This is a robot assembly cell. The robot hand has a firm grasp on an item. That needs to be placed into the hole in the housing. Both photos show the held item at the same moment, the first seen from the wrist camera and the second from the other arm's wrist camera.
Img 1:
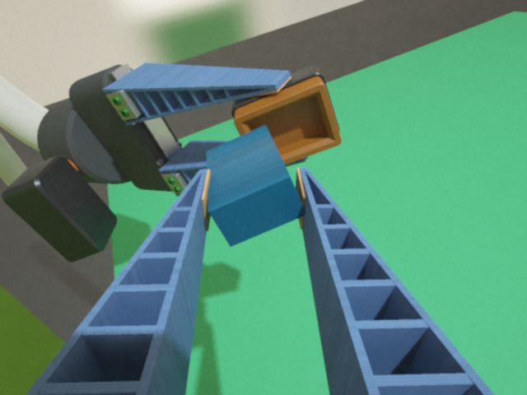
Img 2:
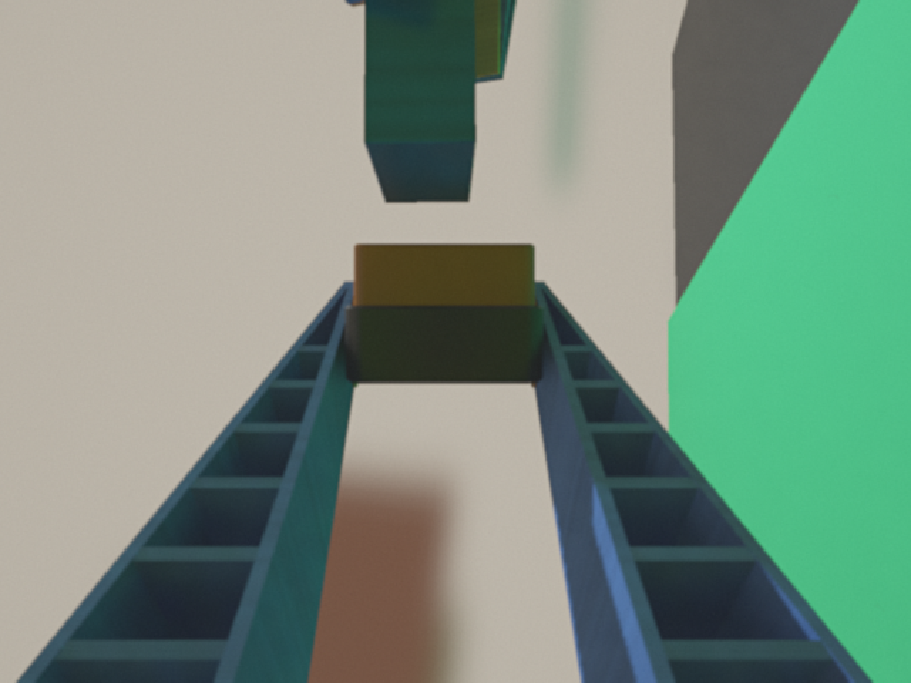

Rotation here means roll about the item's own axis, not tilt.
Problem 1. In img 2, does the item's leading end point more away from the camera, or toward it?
Toward
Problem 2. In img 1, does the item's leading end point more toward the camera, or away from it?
Away
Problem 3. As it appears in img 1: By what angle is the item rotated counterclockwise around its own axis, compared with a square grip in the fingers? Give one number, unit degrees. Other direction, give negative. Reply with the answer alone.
+22
